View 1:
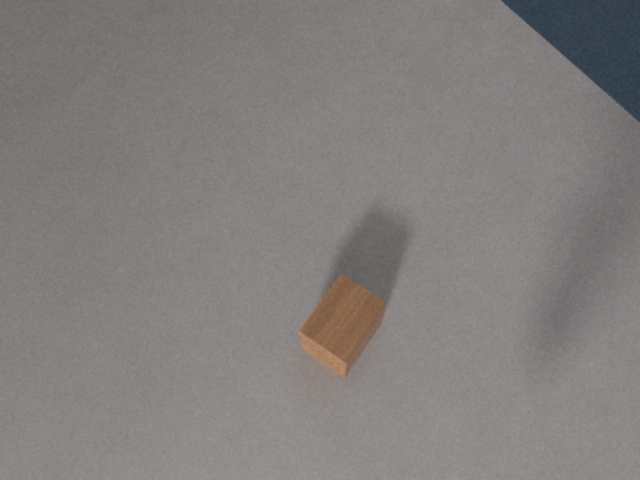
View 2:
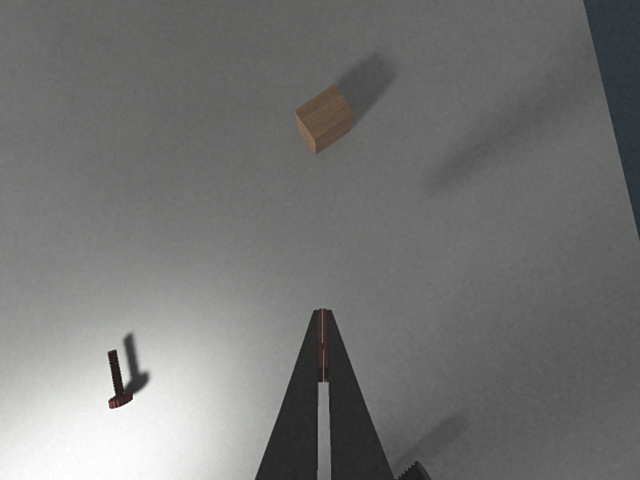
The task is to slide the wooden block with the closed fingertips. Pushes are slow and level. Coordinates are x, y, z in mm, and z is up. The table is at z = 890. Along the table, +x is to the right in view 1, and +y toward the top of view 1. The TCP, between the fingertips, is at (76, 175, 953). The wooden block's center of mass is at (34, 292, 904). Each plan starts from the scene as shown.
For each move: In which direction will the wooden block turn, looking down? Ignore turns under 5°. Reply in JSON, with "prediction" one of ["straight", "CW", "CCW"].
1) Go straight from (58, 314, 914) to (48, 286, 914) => {"prediction": "CW"}
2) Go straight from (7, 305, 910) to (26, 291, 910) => {"prediction": "CCW"}
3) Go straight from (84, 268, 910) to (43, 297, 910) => {"prediction": "CCW"}
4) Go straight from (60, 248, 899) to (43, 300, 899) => {"prediction": "CCW"}
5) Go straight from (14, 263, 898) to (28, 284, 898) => {"prediction": "straight"}
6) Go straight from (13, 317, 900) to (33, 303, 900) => {"prediction": "CW"}
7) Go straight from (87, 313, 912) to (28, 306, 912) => {"prediction": "CCW"}
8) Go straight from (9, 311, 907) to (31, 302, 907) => {"prediction": "CW"}
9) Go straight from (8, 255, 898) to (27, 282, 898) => {"prediction": "straight"}
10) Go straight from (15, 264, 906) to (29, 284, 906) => {"prediction": "straight"}
